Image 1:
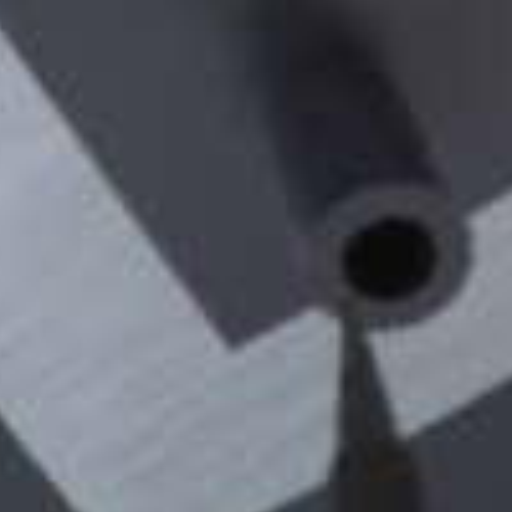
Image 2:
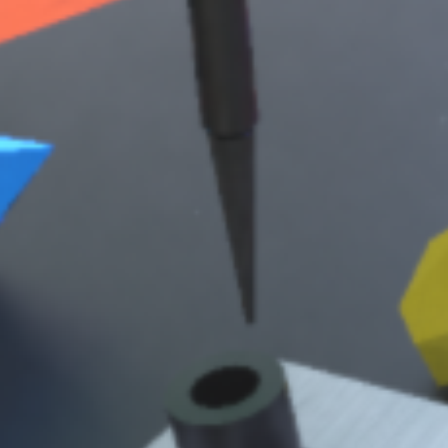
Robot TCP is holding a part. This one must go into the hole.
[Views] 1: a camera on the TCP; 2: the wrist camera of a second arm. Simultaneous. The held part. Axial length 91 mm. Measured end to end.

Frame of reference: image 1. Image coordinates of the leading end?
(349, 302)

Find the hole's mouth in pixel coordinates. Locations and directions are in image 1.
(389, 259)

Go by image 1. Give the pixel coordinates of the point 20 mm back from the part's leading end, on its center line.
(365, 423)

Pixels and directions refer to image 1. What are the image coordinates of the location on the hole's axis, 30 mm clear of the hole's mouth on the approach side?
(464, 438)

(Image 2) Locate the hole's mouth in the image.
(225, 386)

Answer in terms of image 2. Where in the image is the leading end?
(250, 322)

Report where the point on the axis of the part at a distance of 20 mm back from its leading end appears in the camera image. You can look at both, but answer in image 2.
(235, 178)

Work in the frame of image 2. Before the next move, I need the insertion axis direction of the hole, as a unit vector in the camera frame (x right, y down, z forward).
[0.11, 0.87, 0.48]

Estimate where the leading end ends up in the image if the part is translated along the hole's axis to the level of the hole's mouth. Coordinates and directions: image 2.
(262, 372)

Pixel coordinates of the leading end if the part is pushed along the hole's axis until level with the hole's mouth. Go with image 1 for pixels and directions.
(334, 261)

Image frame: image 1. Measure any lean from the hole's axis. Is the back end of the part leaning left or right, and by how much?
Left, 5°

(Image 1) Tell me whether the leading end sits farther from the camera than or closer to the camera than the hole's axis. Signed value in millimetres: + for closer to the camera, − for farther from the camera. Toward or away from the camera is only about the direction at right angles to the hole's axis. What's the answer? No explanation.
1.8

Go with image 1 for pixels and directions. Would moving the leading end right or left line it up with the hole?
Right

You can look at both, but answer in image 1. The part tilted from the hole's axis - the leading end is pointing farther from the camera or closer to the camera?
Farther

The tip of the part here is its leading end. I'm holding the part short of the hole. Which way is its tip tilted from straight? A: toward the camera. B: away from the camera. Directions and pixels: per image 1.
B
